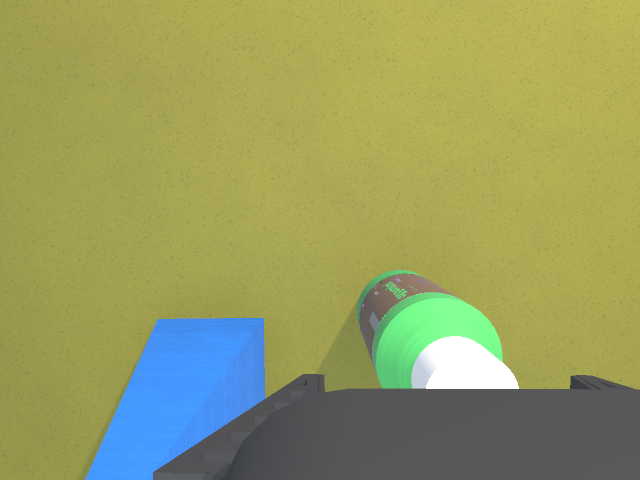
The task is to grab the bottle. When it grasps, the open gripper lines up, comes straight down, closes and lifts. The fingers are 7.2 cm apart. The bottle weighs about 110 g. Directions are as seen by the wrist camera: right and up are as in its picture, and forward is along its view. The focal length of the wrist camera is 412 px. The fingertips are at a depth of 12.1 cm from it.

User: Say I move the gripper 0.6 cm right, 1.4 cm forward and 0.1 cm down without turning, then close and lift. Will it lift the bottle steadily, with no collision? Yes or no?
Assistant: Yes
